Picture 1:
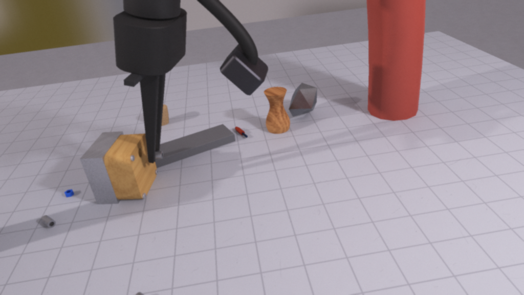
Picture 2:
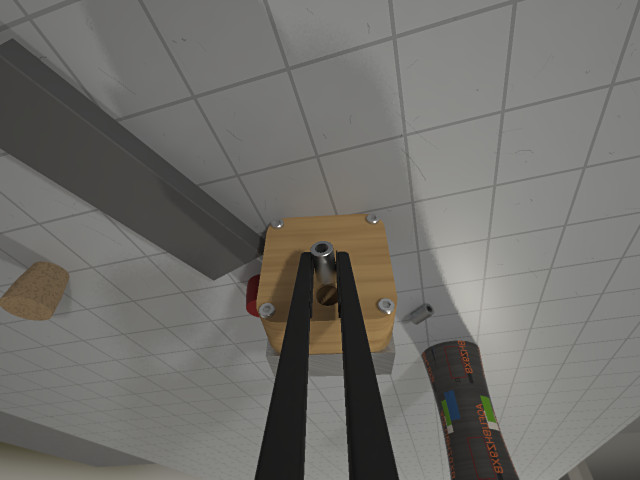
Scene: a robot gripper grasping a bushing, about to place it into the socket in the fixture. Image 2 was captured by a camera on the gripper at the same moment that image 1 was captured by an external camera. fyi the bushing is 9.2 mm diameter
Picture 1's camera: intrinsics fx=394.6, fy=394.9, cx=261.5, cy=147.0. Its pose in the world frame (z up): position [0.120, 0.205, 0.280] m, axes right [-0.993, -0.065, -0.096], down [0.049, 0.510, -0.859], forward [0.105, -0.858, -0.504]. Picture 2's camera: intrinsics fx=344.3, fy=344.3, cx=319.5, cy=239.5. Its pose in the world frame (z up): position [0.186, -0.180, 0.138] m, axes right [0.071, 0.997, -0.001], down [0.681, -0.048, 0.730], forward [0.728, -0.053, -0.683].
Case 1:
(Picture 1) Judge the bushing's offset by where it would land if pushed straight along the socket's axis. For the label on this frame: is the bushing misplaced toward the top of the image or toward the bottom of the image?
Bottom
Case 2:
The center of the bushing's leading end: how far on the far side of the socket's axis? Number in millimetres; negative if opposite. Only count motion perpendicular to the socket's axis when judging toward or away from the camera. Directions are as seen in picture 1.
1.6
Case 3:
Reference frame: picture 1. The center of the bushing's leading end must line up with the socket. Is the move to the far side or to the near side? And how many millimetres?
Near side, 1.6 mm
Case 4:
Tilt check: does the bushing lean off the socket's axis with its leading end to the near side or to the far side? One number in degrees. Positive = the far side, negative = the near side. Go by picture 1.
-6
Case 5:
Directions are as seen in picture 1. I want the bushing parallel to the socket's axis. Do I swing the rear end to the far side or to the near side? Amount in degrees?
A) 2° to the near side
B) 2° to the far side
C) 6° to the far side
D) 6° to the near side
D
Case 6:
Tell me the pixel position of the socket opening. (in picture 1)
[140, 152]
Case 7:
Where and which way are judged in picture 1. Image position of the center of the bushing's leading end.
[148, 154]
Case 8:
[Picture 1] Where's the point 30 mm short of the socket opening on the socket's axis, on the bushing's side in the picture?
[164, 151]
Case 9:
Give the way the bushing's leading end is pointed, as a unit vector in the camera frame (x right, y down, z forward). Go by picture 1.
[-1.00, -0.01, -0.01]
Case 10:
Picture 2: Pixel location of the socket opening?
[327, 294]
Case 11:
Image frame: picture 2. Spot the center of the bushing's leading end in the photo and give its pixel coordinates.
[326, 276]
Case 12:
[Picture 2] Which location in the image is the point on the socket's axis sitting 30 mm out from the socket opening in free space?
[323, 249]
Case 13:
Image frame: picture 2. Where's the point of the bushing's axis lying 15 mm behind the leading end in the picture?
[322, 250]
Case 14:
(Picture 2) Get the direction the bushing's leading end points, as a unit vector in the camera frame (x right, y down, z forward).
[0.14, 0.75, 0.65]
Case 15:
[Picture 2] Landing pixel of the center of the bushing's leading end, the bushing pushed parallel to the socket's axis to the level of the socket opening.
[328, 288]
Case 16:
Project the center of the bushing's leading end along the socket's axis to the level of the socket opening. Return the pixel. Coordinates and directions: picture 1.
[141, 155]
